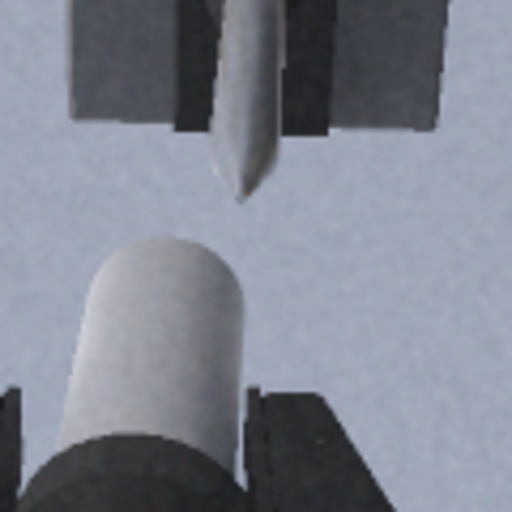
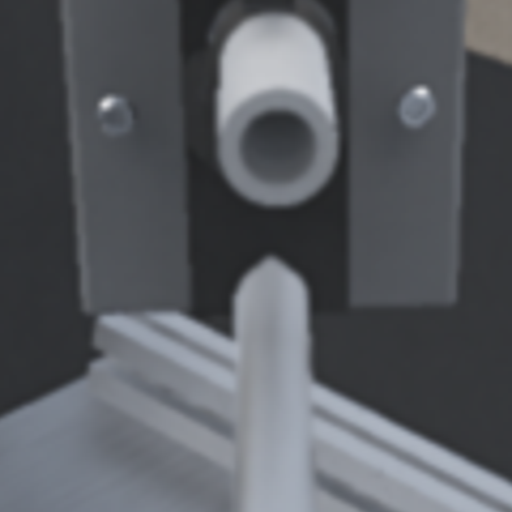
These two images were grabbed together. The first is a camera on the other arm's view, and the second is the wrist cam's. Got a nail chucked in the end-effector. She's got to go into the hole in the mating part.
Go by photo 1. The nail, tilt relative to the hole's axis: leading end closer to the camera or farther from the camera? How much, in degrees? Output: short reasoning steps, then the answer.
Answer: Leading end at (240,199)
30 mm back along its center line: (250,58)
If it were straight, that would be at (250,61)
The difference has a component of 3.0 px closer to the camera
At about 10.93 px/mm, that's 3.0 / 10.93 = 0.3 mm
Its rear end leans asin(0.3 / 30) = 1° that way, so its leading end points farther from the camera
Answer: Farther, 1°

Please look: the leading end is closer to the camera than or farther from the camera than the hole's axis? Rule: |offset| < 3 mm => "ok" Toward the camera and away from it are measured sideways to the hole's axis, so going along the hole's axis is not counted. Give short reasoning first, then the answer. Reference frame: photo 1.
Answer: Photo 1: leading end at (240,199), hole at (166,309)
Photo 2: leading end at (270,261), hole at (278,147)
Let g be the gap along the axis, d the offset away from photo 1's camera, and s the offset to the right in photo 1
s ≈ 4.5 mm
In photo 1 it looks 8.9 mm out along the axis: 0.46 g - 0.89 d + 0.03 s = 8.9
In photo 2 it looks -1.2 mm across the axis (right is positive): 1.0 d + 0.03 s = -1.2
Solving: g = 16.5 mm, d = -1.3 mm
Answer: ok
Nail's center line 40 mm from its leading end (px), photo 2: (274,476)
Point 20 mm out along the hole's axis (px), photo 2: (282,223)
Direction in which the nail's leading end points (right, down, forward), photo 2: [0.02, -0.57, 0.82]
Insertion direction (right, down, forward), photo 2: [0.01, -0.57, 0.82]
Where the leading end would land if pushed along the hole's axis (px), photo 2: (268,197)
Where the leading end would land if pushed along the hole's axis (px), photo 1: (234,298)

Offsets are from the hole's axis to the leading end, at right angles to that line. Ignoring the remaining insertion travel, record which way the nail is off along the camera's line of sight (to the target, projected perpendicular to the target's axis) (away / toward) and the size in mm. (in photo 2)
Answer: Away, 4.6 mm

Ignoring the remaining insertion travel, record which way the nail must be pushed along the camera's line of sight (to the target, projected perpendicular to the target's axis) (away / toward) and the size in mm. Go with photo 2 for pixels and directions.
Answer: Toward, 4.6 mm
